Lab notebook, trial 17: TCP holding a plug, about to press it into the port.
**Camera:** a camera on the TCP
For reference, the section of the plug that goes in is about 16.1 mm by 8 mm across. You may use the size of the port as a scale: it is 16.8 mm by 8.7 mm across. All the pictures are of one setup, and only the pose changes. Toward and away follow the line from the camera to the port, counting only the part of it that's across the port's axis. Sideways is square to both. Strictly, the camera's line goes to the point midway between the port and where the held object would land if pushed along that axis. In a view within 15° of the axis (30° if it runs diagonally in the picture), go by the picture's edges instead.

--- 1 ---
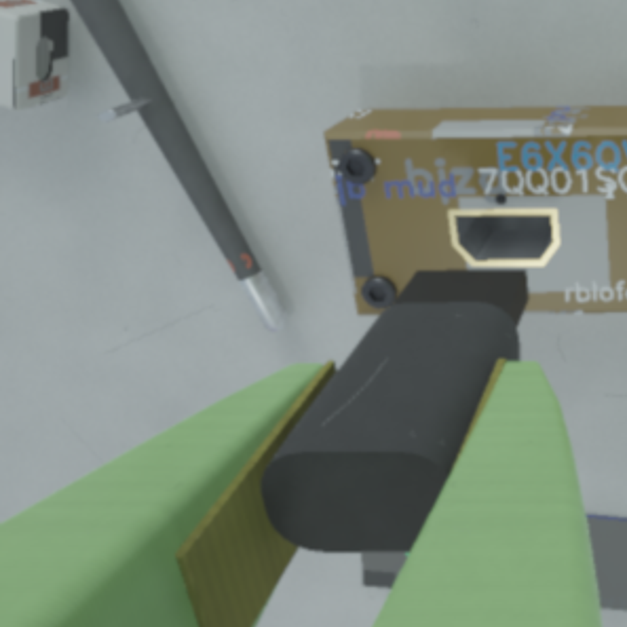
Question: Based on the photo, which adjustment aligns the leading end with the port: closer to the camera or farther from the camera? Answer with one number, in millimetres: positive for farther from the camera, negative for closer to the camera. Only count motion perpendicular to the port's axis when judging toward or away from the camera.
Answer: 0
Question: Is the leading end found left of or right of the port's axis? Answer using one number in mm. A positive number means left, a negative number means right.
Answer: 0
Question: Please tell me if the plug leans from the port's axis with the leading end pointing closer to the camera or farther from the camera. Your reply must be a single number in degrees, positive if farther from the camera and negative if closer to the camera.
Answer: 0
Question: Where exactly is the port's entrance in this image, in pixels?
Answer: [505, 237]
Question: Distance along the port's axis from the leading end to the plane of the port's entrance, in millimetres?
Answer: 23 mm

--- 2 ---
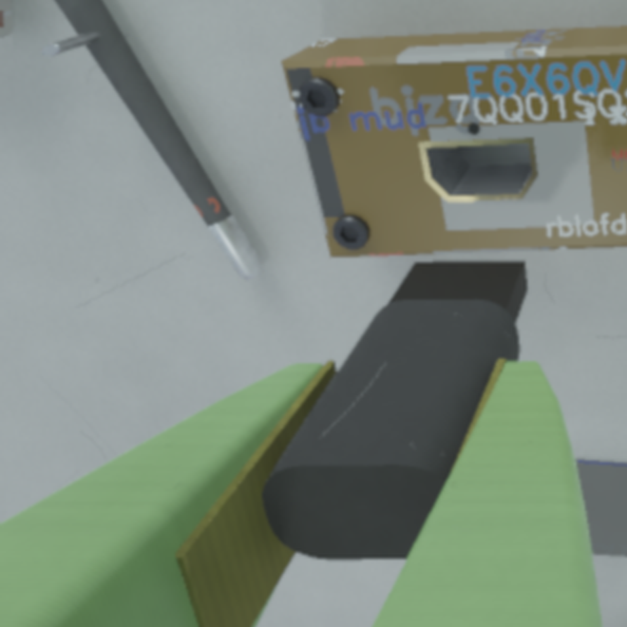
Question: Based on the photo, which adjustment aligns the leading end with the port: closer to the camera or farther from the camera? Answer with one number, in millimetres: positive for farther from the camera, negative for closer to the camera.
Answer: -8
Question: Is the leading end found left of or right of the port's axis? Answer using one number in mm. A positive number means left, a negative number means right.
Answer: -7
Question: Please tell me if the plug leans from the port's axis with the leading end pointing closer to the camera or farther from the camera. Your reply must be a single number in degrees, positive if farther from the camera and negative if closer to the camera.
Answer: 0
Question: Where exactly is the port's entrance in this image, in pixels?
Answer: [480, 170]
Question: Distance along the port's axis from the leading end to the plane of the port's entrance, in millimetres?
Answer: 20 mm

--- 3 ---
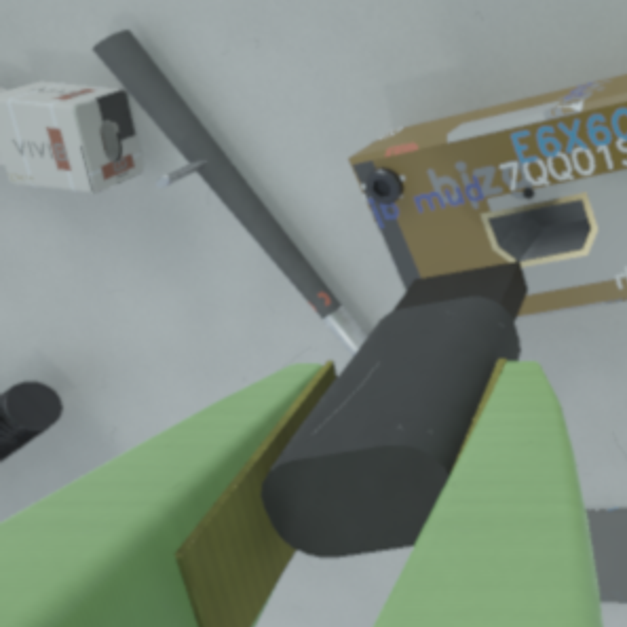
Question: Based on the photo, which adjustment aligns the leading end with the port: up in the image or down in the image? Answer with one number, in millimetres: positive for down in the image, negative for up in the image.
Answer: -3
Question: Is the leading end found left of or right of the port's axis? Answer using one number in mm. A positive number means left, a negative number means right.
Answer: 6
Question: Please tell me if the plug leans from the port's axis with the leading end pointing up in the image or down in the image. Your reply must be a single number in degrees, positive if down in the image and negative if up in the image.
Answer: 2
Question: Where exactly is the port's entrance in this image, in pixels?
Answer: [542, 232]
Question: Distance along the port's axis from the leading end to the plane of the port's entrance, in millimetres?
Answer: 17 mm

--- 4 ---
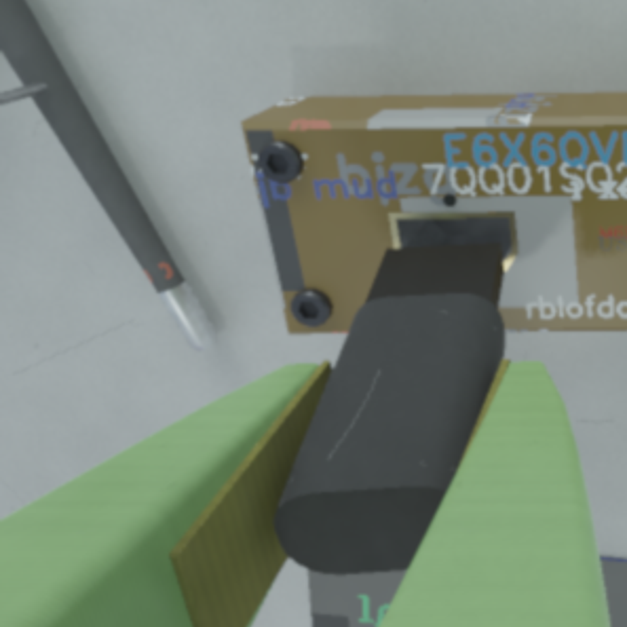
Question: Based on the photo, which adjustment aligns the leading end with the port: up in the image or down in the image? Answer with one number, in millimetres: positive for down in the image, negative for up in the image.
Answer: -2
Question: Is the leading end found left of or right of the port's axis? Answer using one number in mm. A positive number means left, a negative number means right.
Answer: 0
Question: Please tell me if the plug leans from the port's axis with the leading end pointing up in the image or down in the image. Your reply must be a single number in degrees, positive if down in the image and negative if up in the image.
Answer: -9
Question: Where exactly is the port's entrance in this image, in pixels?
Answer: [456, 245]
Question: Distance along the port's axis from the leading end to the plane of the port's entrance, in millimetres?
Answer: 4 mm

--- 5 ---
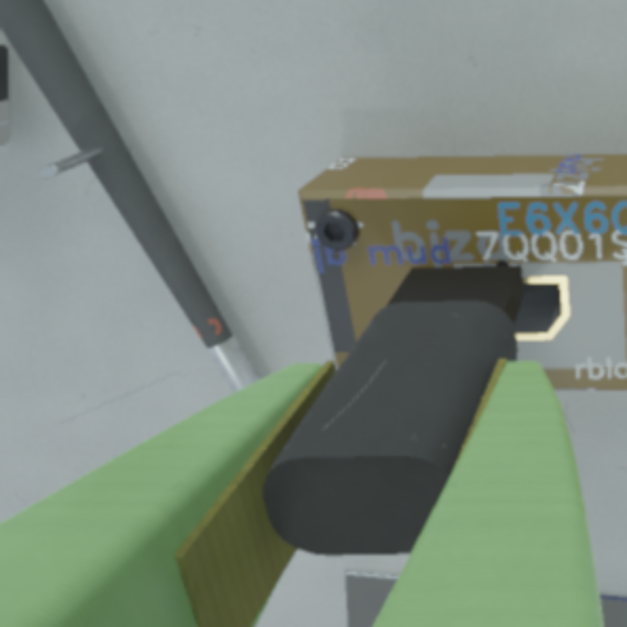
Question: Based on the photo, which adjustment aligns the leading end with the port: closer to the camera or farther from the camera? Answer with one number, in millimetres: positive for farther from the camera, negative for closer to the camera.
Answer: 1
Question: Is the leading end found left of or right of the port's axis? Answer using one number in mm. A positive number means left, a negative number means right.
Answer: 6
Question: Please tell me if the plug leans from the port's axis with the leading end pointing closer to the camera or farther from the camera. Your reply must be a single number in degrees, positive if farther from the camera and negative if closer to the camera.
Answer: 0
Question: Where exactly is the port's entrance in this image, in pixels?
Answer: [507, 308]
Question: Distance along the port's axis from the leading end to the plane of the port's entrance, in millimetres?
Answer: 1 mm

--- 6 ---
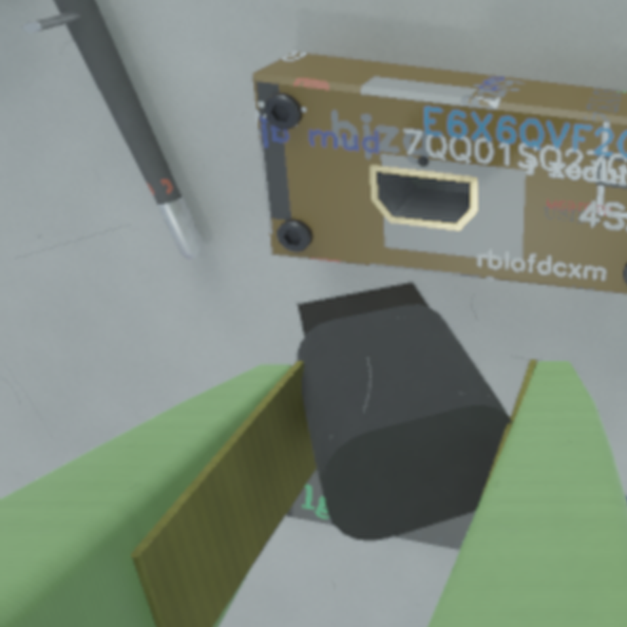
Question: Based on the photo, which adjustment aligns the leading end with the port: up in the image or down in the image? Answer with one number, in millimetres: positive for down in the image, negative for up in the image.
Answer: -6
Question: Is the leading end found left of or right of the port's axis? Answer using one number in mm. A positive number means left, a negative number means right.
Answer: 1
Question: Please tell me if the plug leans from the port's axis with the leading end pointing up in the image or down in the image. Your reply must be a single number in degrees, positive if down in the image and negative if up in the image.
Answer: 8
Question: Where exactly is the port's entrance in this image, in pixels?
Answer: [424, 199]
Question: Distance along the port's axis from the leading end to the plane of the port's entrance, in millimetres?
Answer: 32 mm

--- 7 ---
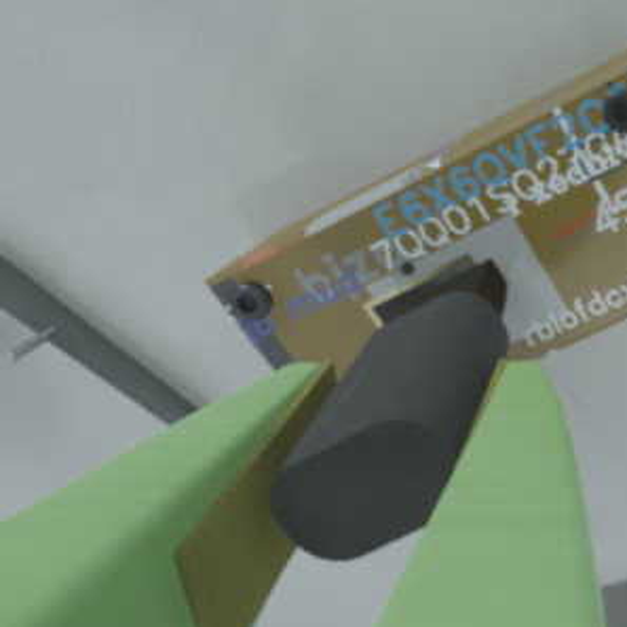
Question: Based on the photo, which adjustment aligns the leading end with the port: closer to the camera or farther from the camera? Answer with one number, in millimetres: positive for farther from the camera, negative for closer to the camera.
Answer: 3
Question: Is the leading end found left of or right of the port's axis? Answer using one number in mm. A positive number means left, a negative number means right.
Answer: -3
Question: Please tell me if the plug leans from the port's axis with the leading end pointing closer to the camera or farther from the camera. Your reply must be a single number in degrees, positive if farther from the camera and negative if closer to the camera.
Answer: 2
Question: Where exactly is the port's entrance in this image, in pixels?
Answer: [434, 307]
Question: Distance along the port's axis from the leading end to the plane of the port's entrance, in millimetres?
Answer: 1 mm
